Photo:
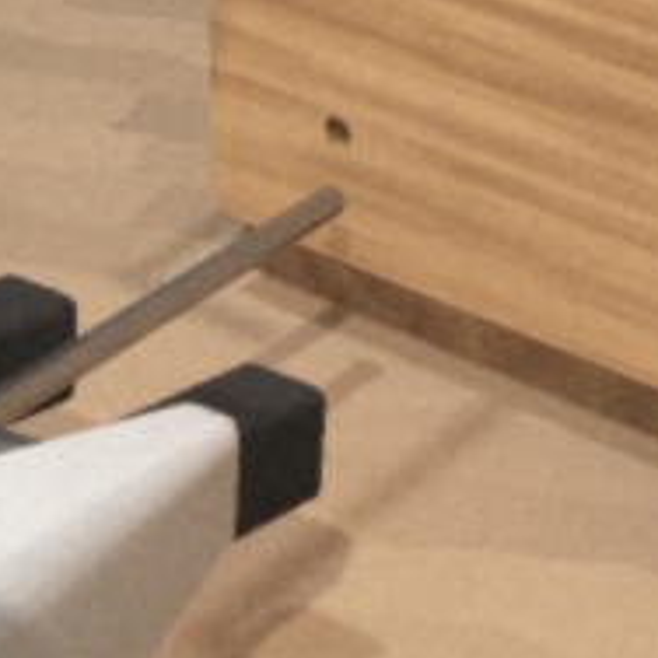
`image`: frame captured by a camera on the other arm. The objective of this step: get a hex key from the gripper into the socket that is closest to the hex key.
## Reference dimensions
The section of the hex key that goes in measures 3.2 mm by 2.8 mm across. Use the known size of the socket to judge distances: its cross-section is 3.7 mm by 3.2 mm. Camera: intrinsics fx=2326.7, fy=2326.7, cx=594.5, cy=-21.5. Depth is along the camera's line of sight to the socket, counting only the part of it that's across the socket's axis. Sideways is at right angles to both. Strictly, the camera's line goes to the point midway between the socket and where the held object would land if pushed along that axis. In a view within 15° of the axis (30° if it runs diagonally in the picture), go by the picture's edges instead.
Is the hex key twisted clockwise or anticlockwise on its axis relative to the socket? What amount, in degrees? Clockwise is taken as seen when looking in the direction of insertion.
Hard to tell from this view: somewhere between 17° clockwise and 20° anticlockwise. A closer look or another angle would help.
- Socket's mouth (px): (337, 133)
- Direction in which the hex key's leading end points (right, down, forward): [0.55, -0.32, 0.77]
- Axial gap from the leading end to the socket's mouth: 3 mm
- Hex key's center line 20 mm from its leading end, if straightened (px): (197, 285)
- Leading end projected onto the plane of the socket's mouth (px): (353, 187)
